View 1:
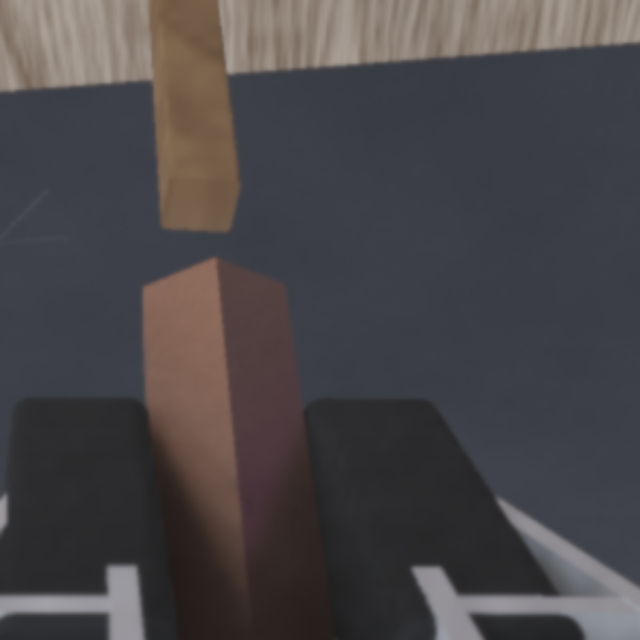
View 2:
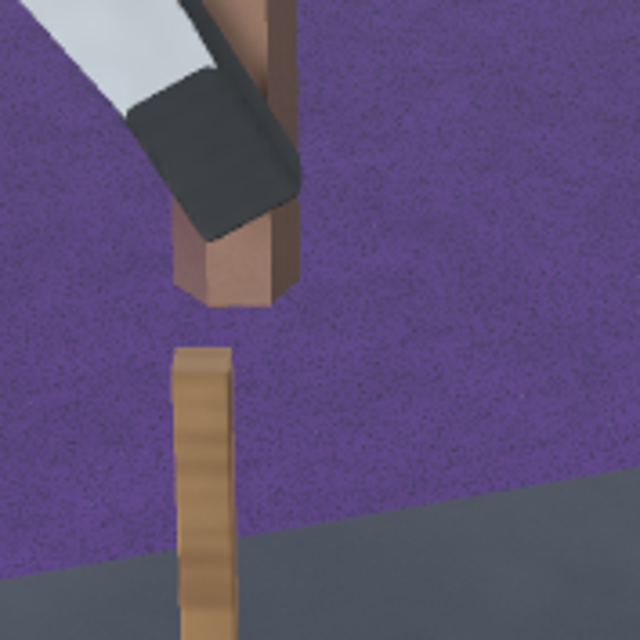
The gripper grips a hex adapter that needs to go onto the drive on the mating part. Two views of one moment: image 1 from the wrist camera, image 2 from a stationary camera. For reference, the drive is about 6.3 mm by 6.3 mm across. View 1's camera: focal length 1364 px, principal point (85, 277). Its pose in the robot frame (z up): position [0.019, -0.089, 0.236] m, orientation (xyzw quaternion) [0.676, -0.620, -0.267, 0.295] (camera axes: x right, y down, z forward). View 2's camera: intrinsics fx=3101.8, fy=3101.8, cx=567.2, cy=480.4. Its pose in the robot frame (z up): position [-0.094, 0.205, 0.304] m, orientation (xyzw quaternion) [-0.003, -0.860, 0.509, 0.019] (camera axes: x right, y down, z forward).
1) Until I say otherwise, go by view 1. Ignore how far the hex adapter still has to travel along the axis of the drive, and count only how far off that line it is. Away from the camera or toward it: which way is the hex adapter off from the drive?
away

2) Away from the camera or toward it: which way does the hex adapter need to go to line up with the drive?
toward

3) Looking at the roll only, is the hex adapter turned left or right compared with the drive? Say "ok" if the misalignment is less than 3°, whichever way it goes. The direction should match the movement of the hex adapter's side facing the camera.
Left

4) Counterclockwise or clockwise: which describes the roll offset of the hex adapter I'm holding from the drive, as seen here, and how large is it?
Counterclockwise, 7°.
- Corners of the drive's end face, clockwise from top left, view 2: (176, 346), (232, 347), (228, 372), (171, 371)
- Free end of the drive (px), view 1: (200, 205)
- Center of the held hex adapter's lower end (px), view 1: (212, 310)
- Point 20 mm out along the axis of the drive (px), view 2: (196, 195)
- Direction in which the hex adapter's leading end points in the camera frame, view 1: [0.00, -0.73, 0.68]
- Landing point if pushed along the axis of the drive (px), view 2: (239, 355)
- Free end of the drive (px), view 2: (201, 359)
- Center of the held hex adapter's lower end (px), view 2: (237, 283)
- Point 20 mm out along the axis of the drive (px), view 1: (215, 378)
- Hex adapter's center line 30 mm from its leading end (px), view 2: (231, 28)
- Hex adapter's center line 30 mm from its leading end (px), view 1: (240, 618)
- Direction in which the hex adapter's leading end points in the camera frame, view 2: [-0.03, 0.88, 0.48]
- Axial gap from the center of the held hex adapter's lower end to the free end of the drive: 8.9 mm
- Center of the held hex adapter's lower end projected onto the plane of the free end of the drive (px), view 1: (205, 237)
